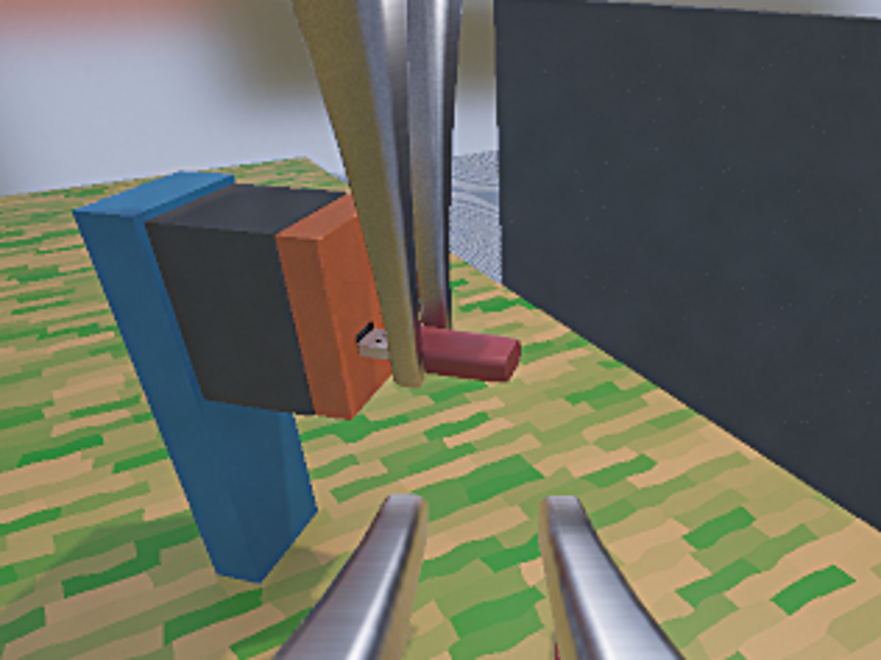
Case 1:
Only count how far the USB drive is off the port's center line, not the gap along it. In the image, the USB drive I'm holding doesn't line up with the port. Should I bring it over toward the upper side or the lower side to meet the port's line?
upper
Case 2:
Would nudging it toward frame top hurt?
No
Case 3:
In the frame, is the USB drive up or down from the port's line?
It's down from the line in the frame.
